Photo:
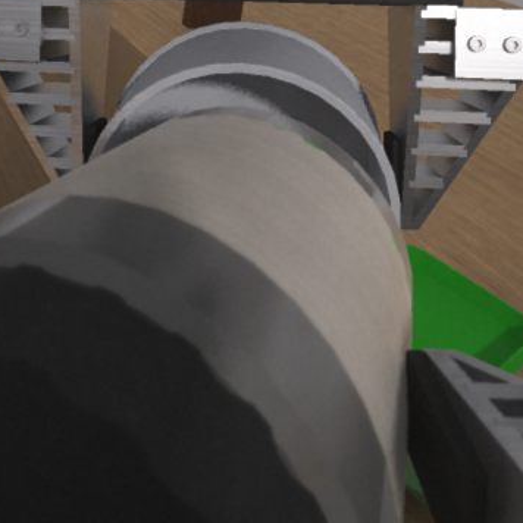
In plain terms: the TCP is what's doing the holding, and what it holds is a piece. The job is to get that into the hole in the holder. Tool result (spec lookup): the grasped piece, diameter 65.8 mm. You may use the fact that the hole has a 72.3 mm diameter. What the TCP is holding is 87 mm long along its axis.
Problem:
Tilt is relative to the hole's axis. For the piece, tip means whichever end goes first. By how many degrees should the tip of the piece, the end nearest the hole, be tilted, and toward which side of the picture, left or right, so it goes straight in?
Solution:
13.8° to the left

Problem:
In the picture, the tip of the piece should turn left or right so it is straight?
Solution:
left

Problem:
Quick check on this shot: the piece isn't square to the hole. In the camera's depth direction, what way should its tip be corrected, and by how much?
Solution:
Toward the camera, 8.2°

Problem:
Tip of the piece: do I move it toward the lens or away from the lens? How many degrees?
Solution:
Toward the lens, 8.2°

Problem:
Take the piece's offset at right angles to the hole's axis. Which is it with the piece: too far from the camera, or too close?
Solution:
Too close to the camera, 3.0 mm.
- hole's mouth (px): [237, 218]
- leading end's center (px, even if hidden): [242, 266]
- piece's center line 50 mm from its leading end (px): [140, 424]
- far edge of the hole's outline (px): [226, 350]
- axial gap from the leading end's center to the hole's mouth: 24.3 mm
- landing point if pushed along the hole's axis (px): [246, 207]
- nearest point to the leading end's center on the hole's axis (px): [231, 279]
